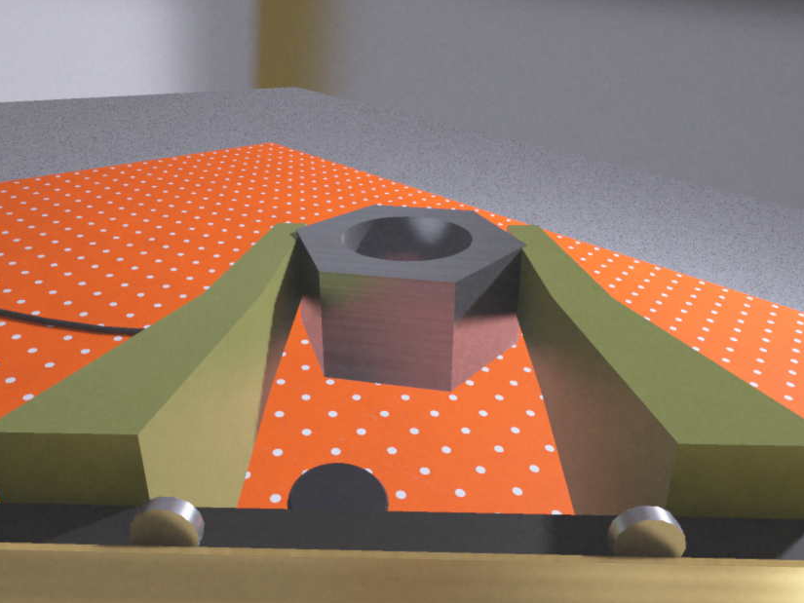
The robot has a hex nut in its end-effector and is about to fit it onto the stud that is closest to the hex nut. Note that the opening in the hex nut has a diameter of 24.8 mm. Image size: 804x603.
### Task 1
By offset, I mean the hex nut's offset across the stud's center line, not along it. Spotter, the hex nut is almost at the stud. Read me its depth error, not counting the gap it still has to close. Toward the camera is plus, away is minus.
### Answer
-1 mm
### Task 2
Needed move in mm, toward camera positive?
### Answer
1 mm
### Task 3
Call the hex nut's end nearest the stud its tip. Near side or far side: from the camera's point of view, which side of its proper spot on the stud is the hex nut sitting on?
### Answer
Far side
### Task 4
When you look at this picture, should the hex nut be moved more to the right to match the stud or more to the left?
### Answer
left
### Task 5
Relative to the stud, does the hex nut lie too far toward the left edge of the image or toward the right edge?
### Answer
It lies too far toward the right edge.
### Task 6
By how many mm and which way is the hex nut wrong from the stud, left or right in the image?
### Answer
10 mm right
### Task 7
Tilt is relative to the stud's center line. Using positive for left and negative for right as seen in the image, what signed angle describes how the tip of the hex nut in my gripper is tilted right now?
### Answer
-7°
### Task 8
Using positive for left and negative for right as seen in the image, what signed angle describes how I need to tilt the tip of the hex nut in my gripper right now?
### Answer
7°
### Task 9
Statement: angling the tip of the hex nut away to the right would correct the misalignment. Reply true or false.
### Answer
false
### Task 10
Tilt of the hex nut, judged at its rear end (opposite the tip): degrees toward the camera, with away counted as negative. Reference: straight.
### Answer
-2°
